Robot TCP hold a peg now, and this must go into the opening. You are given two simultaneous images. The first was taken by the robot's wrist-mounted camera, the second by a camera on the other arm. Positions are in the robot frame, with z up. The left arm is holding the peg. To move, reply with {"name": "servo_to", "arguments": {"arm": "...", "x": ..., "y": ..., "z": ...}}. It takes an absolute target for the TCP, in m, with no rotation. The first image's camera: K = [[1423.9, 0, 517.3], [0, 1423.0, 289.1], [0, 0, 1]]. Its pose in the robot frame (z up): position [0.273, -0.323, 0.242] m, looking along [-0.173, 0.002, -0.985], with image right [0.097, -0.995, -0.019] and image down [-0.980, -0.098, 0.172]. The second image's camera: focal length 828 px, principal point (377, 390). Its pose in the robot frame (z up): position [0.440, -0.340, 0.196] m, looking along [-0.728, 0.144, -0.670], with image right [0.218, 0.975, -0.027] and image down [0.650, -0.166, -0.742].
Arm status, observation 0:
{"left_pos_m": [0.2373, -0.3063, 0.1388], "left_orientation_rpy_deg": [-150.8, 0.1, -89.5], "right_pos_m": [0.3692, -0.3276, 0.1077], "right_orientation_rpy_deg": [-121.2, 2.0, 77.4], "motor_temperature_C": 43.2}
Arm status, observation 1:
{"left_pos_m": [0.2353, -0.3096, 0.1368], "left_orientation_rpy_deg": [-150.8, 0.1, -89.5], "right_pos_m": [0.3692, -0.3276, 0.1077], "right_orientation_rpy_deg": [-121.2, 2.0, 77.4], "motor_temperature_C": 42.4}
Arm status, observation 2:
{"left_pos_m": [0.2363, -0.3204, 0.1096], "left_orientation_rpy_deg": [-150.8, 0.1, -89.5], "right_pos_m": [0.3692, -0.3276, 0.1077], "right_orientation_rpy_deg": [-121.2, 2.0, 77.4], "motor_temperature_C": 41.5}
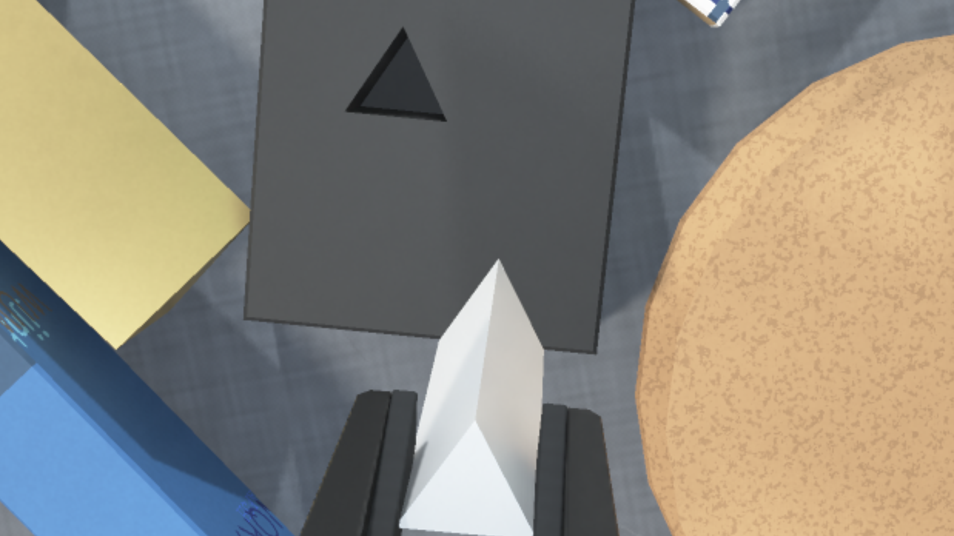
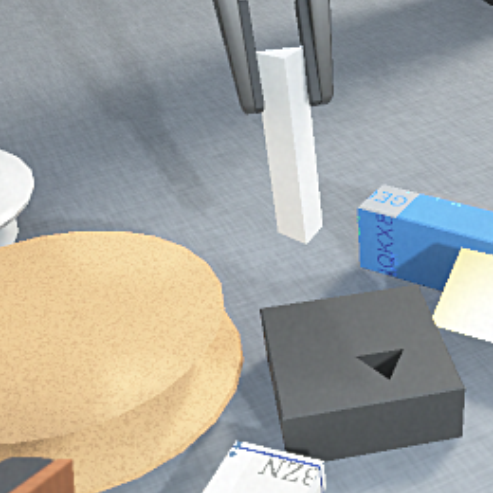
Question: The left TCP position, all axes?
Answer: [0.2363, -0.3204, 0.1096]
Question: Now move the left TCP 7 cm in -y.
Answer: {"name": "servo_to", "arguments": {"arm": "left", "x": 0.2363, "y": -0.3904, "z": 0.1096}}
